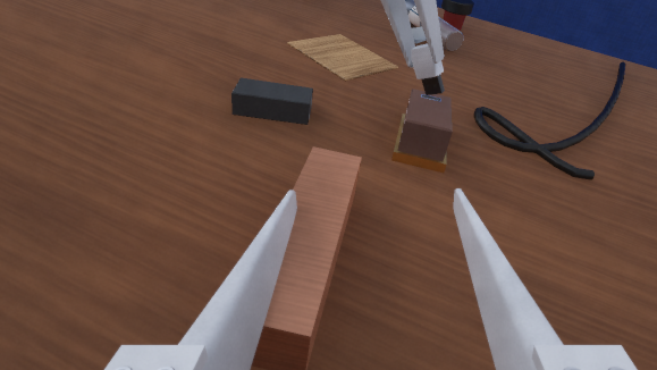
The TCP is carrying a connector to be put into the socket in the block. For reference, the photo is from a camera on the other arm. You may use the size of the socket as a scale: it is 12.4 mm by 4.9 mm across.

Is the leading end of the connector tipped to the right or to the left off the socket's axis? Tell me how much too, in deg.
right, 29.3 deg
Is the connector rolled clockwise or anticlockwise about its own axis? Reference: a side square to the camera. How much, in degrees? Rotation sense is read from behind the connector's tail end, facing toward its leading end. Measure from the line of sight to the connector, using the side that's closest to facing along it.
Can't tell exactly from this view: somewhere between 54.0 deg clockwise and 25.0 deg clockwise. A closer look or another angle would help.
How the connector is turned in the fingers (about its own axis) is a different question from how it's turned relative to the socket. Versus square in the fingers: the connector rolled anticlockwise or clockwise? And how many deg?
Can't tell exactly from this view: probably between 15.0 deg clockwise and 14.0 deg anticlockwise. A closer look or another angle would help.
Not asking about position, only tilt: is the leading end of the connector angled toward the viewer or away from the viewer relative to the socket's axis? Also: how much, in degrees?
0.0 deg
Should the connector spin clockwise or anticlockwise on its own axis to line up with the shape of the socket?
anticlockwise
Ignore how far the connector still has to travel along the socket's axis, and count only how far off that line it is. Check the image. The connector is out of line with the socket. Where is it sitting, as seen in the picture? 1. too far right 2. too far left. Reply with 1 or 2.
1
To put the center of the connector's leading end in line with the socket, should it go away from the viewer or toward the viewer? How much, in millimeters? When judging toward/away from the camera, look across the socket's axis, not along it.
Can't tell exactly from this view: probably between 9.0 mm away and 19.0 mm away. I'd look again from closer, or from another side.
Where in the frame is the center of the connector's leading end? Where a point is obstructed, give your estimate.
(435, 93)
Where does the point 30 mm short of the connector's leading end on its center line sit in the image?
(422, 47)
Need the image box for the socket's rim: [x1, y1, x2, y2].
[422, 94, 440, 101]
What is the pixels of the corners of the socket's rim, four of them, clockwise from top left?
(422, 94), (440, 98), (439, 101), (422, 97)
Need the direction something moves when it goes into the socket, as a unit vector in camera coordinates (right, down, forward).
[-0.18, 0.86, 0.48]
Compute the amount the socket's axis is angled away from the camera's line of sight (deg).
70.8 deg
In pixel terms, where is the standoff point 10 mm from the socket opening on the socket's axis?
(434, 84)
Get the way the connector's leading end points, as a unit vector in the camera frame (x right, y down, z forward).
[0.31, 0.87, 0.37]
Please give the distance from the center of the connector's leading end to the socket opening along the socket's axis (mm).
9.0 mm
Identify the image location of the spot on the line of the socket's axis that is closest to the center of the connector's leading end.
(434, 85)
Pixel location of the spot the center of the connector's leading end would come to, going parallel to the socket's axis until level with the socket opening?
(431, 105)
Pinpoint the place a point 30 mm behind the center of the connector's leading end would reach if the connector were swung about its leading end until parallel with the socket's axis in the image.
(447, 47)
